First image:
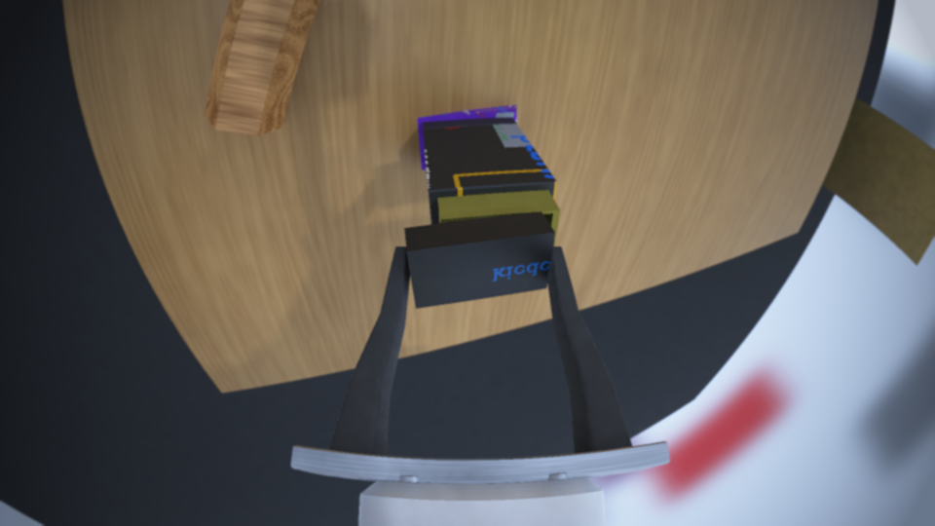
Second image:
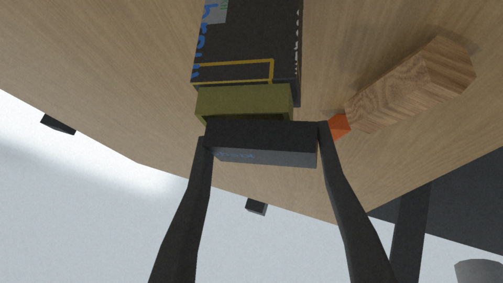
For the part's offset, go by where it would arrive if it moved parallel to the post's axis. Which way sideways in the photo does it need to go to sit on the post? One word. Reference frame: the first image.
right
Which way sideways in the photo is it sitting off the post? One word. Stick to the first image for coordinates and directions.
left
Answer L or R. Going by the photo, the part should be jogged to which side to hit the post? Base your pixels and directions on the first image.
R
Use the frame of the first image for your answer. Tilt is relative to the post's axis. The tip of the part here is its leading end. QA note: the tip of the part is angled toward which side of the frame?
Left
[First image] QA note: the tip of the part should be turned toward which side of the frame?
Right
